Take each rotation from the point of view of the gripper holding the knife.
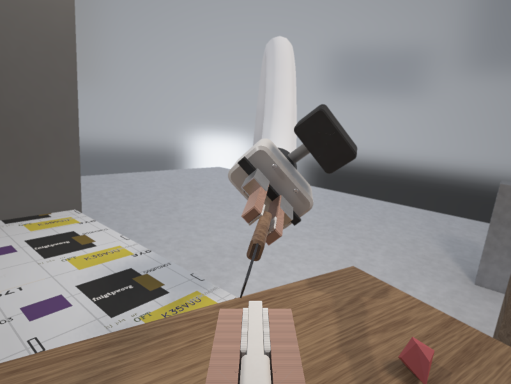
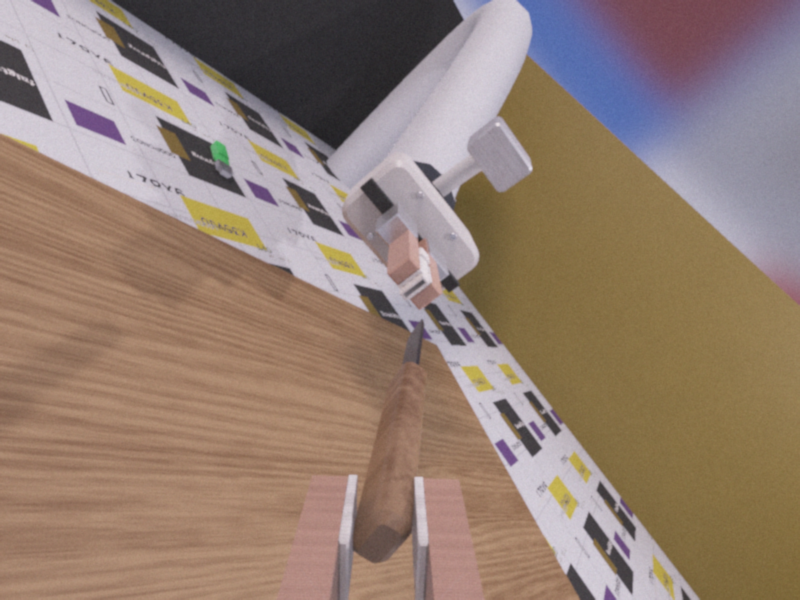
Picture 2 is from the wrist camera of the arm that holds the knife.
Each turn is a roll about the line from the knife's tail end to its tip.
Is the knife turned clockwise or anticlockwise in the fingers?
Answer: clockwise

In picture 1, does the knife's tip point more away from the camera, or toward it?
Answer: toward

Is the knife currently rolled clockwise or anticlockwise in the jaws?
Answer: clockwise
